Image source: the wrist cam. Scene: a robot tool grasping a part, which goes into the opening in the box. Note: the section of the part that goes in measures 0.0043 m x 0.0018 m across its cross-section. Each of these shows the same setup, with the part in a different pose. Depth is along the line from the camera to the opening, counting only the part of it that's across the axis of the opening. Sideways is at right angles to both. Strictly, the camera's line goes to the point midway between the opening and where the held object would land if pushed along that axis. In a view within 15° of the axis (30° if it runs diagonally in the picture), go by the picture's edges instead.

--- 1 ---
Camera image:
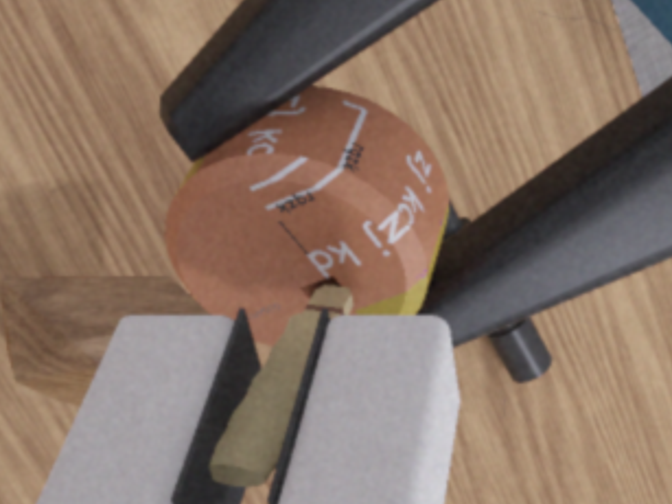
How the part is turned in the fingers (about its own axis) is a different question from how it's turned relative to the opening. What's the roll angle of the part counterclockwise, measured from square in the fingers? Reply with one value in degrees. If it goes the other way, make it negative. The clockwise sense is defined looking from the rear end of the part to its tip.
0
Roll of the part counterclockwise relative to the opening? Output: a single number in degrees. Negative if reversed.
-27
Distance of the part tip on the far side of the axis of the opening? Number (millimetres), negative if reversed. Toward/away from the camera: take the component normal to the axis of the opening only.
-0.9
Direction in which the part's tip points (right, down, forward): [0.16, -0.58, 0.80]

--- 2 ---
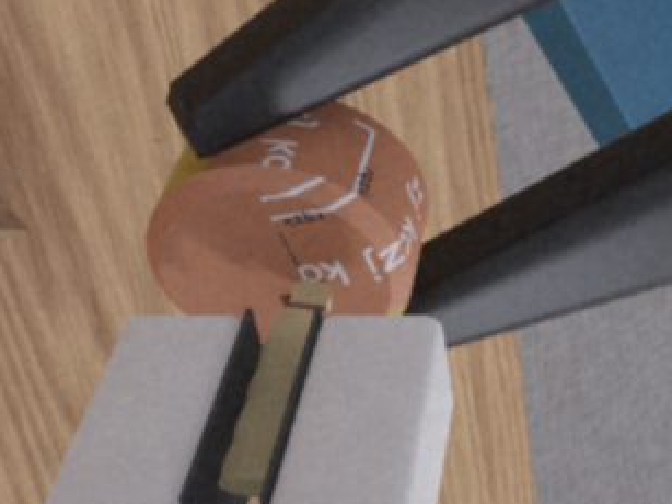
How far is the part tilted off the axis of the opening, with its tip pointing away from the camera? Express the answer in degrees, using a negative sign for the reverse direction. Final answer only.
0
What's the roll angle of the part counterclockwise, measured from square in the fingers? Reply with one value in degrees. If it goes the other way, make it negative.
-9
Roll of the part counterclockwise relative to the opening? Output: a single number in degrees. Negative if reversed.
-21
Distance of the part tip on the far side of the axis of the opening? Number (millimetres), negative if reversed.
-3.1
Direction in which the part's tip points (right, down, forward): [0.01, -0.64, 0.76]

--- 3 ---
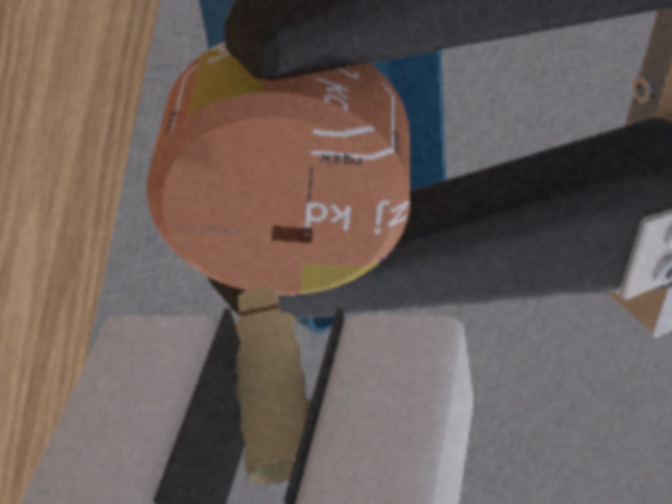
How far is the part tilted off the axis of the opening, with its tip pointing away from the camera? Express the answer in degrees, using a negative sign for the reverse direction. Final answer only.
4
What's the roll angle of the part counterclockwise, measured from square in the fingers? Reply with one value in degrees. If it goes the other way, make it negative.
1
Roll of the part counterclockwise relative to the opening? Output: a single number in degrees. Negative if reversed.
13
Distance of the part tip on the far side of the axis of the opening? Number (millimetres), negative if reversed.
1.5
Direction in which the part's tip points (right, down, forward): [-0.33, -0.56, 0.76]

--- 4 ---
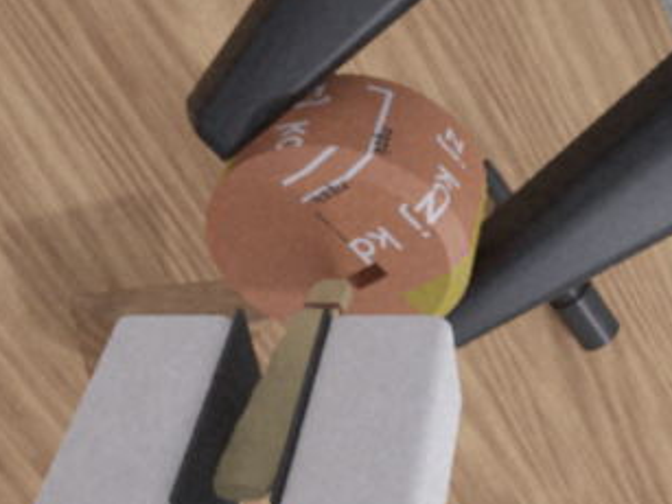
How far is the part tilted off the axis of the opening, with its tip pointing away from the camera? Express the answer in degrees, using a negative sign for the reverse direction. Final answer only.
-5
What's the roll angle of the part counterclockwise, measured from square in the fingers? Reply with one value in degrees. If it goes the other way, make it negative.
9
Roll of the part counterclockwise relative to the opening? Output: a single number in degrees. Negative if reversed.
-24
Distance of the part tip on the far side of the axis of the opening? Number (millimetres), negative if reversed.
1.6
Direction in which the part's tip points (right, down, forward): [0.16, -0.67, 0.72]
